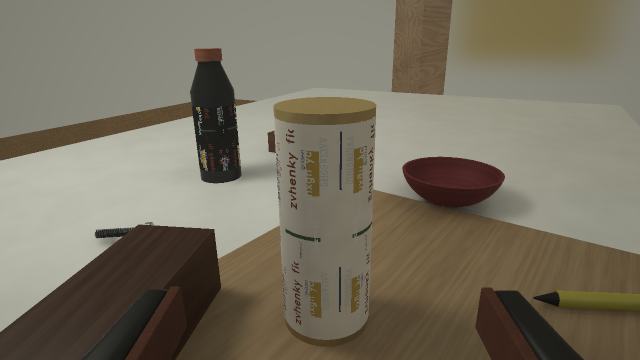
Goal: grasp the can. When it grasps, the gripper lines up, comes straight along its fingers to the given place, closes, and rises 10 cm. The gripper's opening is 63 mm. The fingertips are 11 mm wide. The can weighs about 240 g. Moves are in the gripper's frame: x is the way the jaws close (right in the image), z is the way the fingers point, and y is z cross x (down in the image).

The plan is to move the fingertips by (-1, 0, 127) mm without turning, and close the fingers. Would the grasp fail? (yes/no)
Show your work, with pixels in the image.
Open fingertips: (266, 148) and (387, 147)
Their height above the table: 113 mm
Way in: clear.
The fingers overlap it by 20 mm from their tips.
Width at the pads: 50 mm
Once gripped, the pads press on it about 15° from head-on.
Weight: about 240 g
Center of mass: (325, 221)
The pads can hold that.
Answer: no

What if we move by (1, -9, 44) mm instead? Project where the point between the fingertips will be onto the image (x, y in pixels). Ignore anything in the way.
(333, 191)

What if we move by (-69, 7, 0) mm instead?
(26, 332)

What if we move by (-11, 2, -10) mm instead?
(273, 349)
